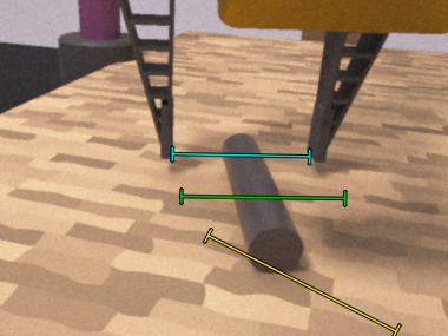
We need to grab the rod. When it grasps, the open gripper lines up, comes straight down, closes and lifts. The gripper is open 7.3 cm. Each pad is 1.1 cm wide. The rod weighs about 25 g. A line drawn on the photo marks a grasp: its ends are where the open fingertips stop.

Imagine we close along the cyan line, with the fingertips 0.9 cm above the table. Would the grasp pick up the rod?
Yes.
